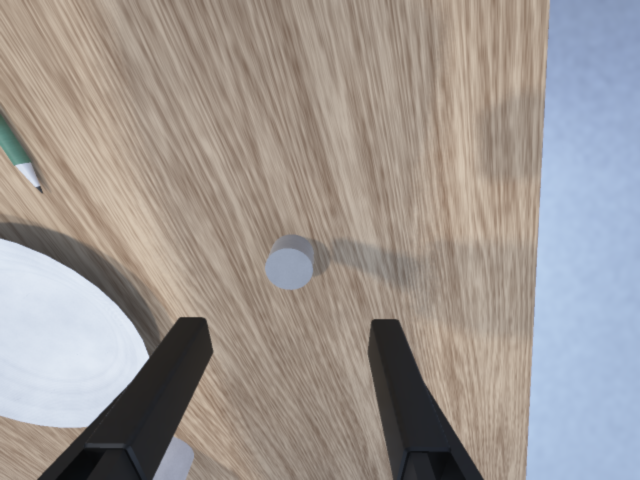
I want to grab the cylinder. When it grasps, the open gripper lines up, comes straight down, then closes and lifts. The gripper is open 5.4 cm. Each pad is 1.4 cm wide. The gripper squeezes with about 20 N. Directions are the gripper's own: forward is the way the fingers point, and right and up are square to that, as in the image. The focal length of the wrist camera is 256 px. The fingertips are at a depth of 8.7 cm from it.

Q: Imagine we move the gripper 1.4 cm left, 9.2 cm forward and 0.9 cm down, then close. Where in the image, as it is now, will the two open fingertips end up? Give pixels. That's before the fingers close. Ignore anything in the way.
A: (245, 244) and (324, 245)

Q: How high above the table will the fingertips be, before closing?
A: 0.7 cm

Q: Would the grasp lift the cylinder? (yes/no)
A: yes
